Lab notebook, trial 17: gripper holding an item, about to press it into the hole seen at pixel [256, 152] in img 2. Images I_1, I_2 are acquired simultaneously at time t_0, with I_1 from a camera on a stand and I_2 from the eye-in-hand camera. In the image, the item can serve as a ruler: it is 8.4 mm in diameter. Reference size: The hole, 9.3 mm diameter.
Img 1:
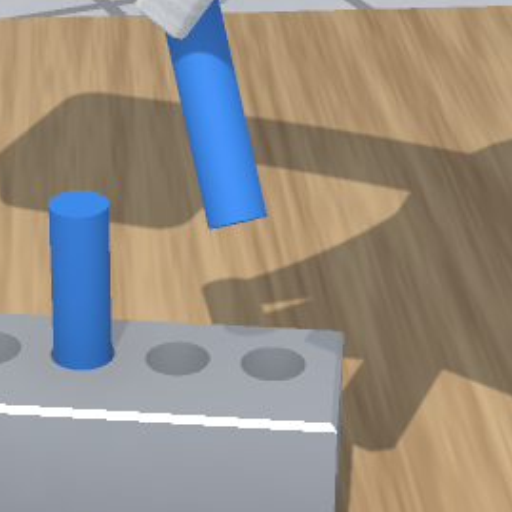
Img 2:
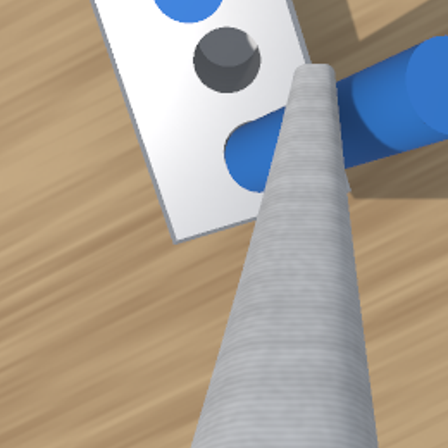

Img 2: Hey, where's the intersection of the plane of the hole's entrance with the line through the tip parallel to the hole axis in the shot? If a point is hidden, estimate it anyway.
(255, 114)
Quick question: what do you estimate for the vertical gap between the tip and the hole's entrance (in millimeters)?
22
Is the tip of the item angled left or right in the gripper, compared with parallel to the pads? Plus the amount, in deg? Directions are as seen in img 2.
21° left
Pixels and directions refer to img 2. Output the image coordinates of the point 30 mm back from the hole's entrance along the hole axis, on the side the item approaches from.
(261, 225)
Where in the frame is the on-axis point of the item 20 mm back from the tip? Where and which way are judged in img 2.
(330, 130)
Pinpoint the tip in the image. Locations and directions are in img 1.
(237, 222)
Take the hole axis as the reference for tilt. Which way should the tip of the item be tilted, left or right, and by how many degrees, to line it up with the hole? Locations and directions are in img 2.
Right, 21 degrees
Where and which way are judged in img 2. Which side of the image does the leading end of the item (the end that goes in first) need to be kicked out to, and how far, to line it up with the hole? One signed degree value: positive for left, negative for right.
-21°
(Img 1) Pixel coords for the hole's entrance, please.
(273, 363)
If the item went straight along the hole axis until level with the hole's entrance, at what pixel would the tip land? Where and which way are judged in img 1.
(236, 356)
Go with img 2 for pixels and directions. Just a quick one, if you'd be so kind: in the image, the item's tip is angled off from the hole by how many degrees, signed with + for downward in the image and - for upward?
+23°
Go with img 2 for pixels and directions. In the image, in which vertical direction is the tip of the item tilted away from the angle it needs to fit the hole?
Down
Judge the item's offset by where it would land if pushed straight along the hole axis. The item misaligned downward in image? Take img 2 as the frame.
No
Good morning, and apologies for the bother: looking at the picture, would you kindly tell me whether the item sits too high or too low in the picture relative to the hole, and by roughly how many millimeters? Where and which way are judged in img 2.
Too high, by 6 mm
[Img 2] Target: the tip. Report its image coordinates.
(258, 157)
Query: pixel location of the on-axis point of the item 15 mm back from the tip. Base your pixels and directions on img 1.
(214, 118)
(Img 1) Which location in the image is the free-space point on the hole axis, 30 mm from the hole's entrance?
(276, 175)
